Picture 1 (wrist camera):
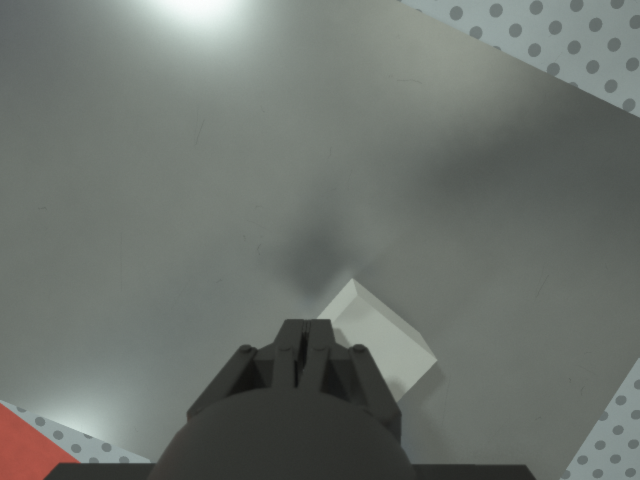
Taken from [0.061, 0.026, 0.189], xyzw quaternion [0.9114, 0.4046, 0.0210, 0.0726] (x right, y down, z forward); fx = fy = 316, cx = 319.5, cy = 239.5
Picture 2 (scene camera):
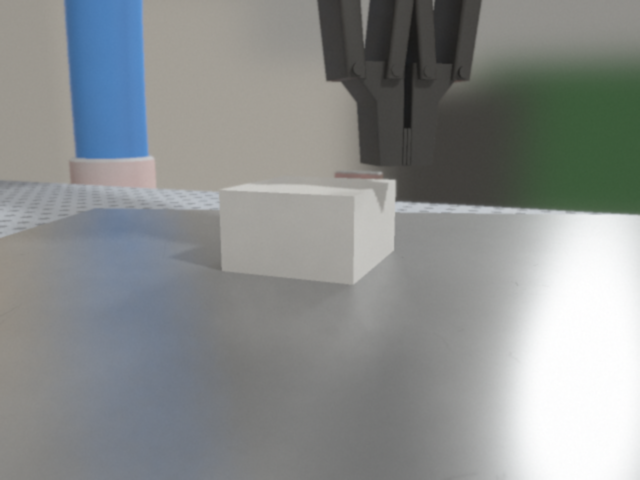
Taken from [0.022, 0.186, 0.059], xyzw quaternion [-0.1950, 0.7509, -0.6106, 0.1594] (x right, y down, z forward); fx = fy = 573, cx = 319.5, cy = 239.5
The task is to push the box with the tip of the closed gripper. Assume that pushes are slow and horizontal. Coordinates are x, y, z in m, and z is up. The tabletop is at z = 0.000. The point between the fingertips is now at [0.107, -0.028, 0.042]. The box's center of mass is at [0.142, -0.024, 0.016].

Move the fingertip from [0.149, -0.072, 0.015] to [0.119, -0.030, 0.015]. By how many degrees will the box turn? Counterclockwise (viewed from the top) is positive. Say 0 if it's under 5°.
-40
